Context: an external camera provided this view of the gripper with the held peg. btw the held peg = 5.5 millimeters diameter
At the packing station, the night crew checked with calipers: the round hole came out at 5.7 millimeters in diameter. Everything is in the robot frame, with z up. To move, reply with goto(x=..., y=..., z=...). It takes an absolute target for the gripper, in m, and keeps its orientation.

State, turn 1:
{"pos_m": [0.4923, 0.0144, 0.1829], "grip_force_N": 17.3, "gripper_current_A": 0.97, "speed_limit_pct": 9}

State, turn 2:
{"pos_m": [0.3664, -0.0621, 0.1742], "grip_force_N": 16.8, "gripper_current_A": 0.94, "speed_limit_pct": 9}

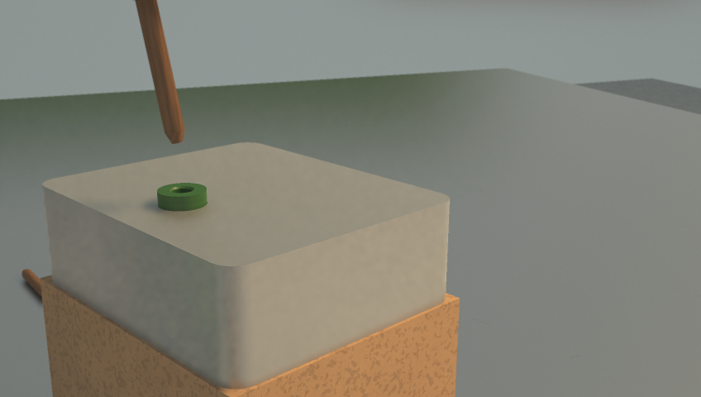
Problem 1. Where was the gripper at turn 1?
[0.4923, 0.0144, 0.1829]

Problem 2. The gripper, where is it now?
[0.3664, -0.0621, 0.1742]

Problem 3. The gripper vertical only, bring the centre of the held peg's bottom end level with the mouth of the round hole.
goto(x=0.3664, y=-0.0621, z=0.1609)

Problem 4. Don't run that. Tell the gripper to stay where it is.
goto(x=0.3664, y=-0.0621, z=0.1742)
